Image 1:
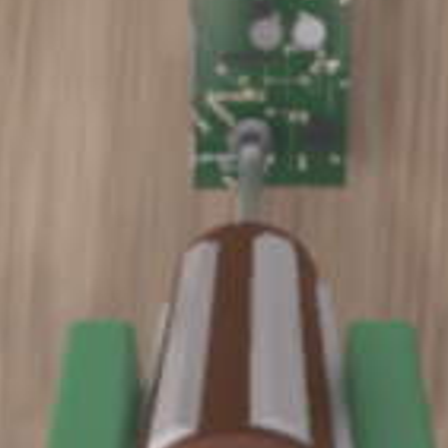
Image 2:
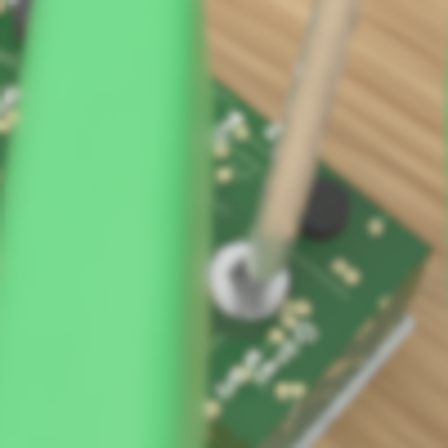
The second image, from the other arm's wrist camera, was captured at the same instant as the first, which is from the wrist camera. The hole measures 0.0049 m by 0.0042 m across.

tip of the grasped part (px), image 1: [251, 153]
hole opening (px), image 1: [251, 141]
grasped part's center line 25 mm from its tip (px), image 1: [250, 190]
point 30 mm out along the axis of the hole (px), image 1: [253, 184]
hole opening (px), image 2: [249, 277]
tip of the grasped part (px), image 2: [264, 265]
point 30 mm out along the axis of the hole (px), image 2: [291, 128]
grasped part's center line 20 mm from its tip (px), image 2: [291, 170]
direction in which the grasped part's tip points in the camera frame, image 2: [-0.14, 0.58, 0.80]
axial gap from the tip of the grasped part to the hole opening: 4.2 mm
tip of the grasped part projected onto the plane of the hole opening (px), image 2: [259, 284]
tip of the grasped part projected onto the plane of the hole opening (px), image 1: [251, 147]
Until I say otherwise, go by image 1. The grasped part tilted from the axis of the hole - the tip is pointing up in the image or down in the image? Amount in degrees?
0°
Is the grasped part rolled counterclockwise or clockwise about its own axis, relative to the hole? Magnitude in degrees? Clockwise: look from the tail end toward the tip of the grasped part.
Can't tell exactly from this view: probably between 16° clockwise and 12° counterclockwise. A closer look or another angle would help.
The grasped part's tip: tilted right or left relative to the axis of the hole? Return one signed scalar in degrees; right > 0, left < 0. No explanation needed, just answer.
1
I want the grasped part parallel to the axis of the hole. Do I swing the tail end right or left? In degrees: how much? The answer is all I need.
1° right
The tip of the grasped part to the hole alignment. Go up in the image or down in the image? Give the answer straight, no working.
up
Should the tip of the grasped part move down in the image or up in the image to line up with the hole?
up
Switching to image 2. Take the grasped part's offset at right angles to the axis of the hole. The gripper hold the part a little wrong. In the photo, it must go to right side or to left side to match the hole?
Left side
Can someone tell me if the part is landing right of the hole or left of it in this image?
It's landing right of it.
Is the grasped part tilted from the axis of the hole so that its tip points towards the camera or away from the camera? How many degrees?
1° away
